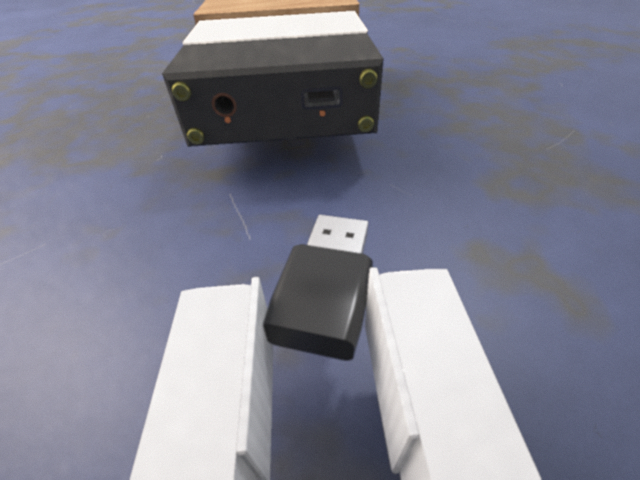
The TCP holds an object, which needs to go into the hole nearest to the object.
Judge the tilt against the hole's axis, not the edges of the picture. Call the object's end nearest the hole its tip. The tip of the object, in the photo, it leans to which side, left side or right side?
right
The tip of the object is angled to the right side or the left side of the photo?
It is angled to the right side.
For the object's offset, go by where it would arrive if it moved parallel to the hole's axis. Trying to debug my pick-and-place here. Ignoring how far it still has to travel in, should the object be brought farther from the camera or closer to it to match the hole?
Closer
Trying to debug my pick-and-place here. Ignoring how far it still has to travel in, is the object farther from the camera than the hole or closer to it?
Farther
